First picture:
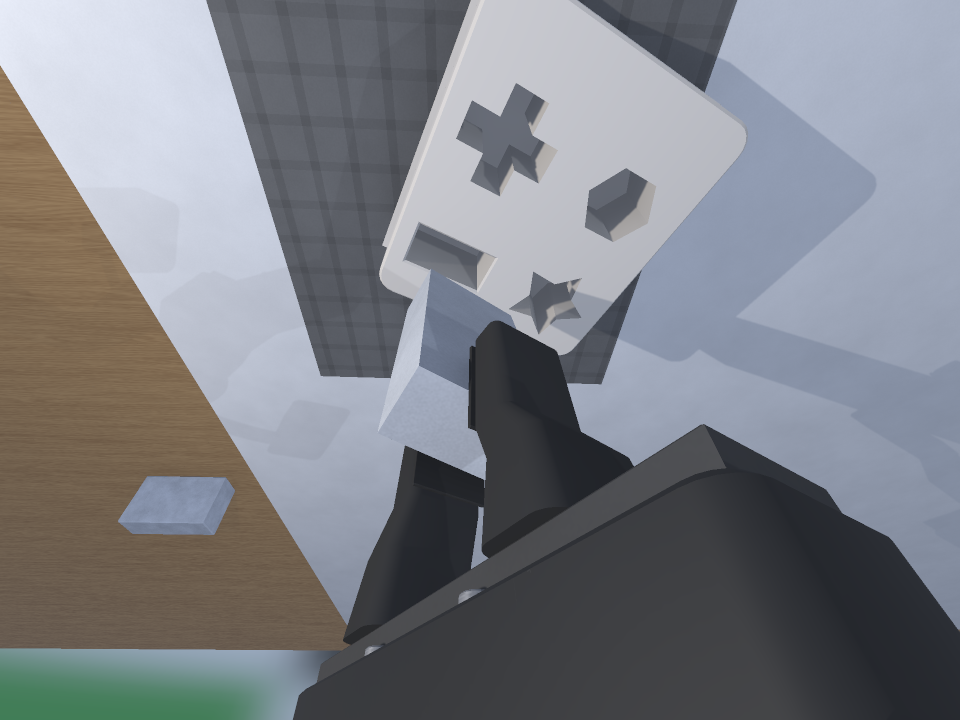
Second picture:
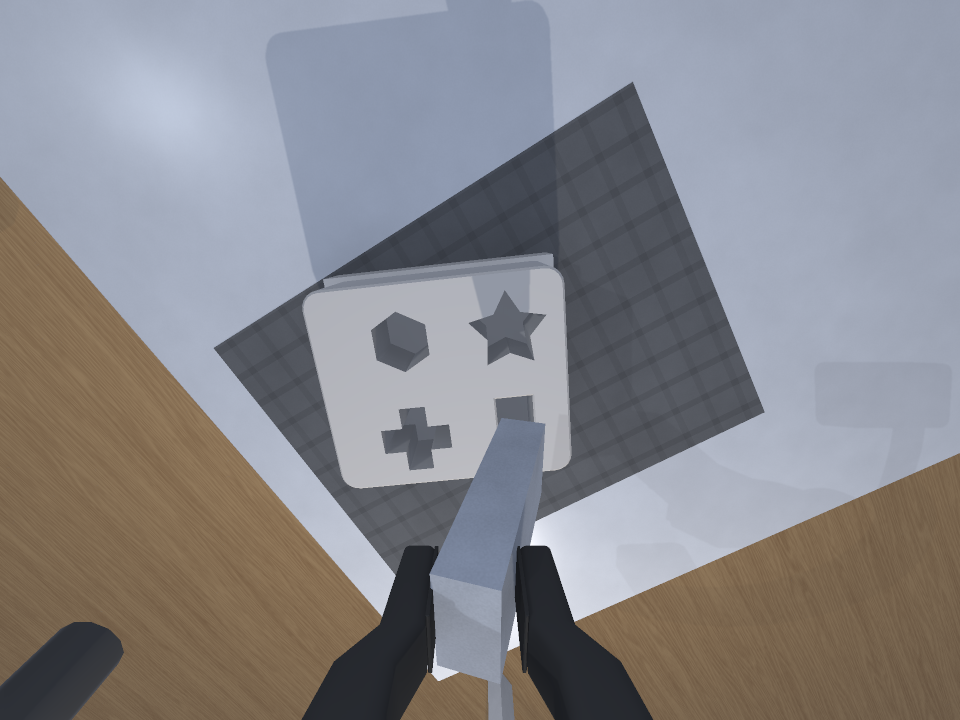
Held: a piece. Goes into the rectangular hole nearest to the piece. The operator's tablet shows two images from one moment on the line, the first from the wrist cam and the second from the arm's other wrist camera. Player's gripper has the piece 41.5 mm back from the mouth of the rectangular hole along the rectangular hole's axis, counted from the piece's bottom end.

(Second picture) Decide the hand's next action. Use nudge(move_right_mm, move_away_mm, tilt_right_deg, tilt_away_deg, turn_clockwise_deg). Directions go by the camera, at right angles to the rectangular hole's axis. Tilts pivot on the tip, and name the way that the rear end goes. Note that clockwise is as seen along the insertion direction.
nudge(0.1, 6.3, 17, -2, -6)
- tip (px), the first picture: (459, 312)
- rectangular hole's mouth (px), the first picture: (450, 259)
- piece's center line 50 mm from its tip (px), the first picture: (464, 364)
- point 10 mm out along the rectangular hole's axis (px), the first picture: (449, 270)
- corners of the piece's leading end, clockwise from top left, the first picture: (430, 268), (510, 315), (485, 352), (407, 309)
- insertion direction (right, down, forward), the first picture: [0.00, -0.69, 0.72]
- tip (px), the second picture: (521, 456)
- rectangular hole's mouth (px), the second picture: (516, 429)
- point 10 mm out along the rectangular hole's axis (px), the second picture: (518, 437)
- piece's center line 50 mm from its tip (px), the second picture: (497, 533)
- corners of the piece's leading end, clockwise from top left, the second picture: (501, 417), (545, 423), (541, 493), (500, 486)
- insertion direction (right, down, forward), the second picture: [0.00, -0.31, 0.95]
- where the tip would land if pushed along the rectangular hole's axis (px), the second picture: (514, 419)
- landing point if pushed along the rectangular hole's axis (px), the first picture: (462, 263)
